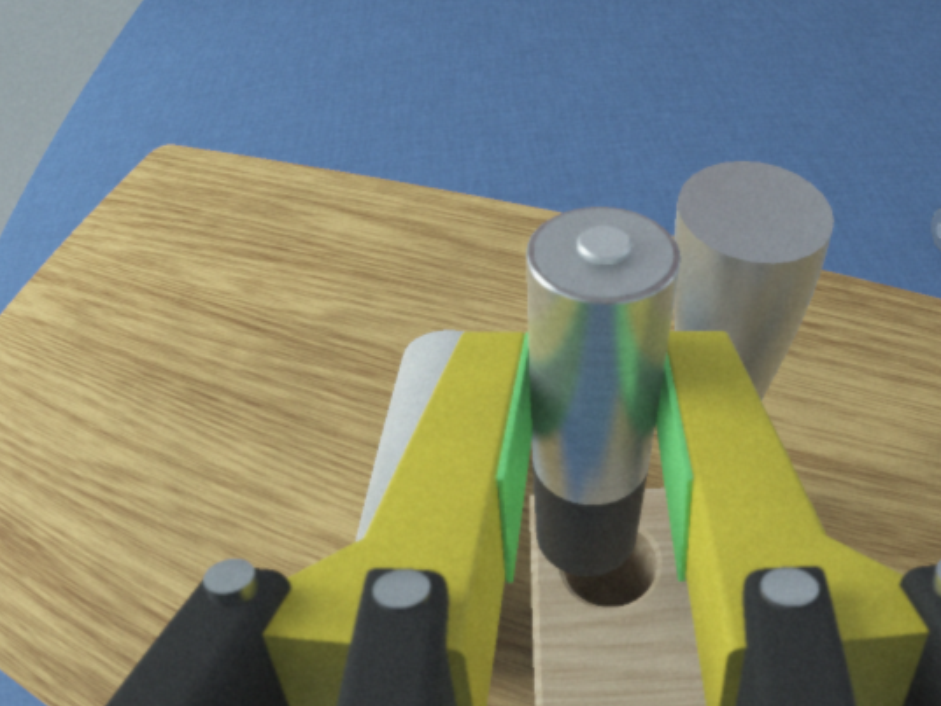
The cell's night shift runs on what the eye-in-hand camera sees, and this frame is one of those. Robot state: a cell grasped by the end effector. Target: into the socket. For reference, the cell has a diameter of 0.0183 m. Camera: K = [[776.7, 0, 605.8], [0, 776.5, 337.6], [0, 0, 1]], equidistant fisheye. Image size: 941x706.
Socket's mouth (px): (610, 562)
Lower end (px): (586, 532)
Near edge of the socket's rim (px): (610, 605)
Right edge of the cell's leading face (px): (636, 534)
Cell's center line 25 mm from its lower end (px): (591, 451)
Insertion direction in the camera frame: [-0.01, 0.65, 0.76]
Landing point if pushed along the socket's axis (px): (587, 568)
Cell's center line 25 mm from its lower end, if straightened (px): (584, 461)
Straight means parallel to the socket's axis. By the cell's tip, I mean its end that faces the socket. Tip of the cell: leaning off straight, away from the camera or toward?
Toward
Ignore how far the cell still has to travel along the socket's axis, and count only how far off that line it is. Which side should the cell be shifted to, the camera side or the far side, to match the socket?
The far side, 1.4 mm.
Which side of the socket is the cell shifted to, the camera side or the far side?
The camera side, 1.4 mm.
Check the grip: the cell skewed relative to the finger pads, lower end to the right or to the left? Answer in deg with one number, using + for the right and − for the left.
-2
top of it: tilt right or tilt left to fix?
left
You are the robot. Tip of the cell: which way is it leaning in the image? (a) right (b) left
b
